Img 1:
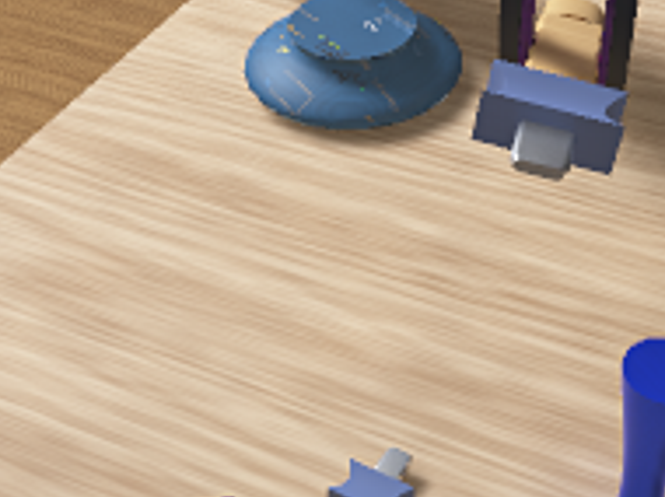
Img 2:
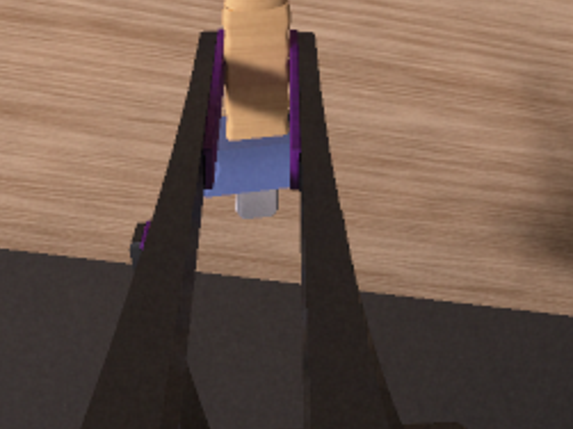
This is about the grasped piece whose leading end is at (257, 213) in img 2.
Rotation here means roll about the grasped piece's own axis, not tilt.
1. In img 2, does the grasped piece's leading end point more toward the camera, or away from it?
away

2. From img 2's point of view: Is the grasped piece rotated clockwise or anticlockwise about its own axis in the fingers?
anticlockwise
